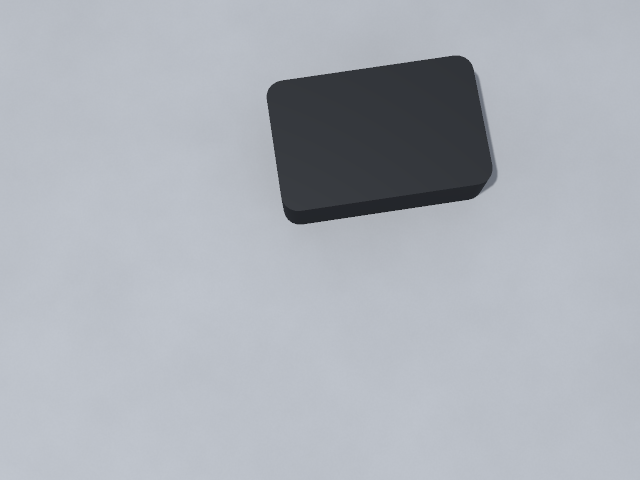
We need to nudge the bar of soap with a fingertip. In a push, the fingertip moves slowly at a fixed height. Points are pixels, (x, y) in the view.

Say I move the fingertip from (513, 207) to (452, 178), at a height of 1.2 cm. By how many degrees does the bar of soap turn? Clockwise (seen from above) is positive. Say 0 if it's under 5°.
0
